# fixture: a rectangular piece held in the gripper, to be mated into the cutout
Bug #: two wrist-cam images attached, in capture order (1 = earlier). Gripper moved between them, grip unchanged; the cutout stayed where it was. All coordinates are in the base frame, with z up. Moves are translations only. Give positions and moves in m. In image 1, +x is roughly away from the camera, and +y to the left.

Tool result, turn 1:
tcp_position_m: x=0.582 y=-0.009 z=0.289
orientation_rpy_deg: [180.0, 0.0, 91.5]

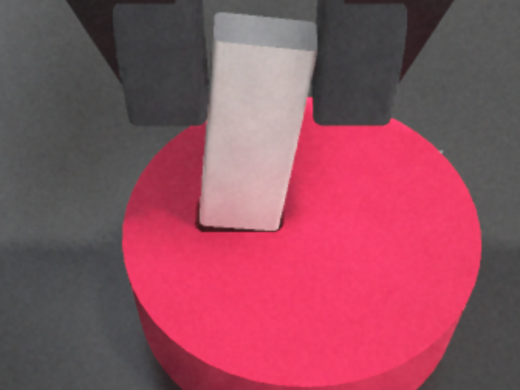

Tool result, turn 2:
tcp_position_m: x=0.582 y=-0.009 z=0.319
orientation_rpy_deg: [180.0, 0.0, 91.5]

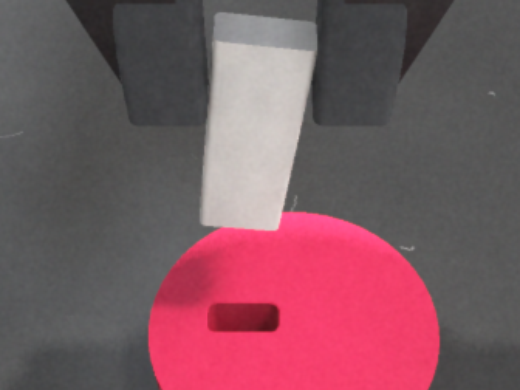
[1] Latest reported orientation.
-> [180.0, 0.0, 91.5]
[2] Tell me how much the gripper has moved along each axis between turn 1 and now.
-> x=0.000 y=0.000 z=0.030
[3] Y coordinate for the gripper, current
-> -0.009
